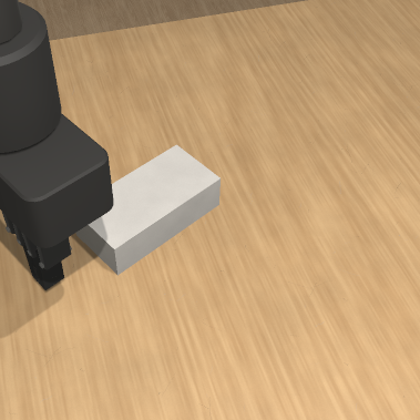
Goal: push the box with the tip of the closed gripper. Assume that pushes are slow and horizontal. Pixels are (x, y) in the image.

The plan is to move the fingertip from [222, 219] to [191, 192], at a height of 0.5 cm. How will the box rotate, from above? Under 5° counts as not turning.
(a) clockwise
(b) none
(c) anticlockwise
c
